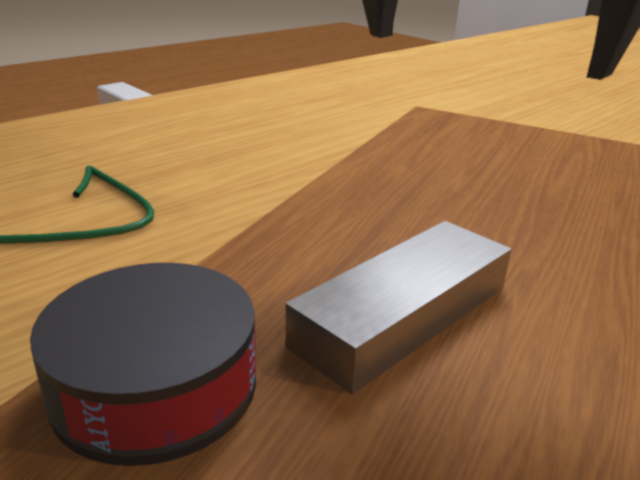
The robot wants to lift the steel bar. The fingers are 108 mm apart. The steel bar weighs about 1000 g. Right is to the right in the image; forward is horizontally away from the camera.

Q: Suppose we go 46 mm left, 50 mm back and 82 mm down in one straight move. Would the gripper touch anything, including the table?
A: No
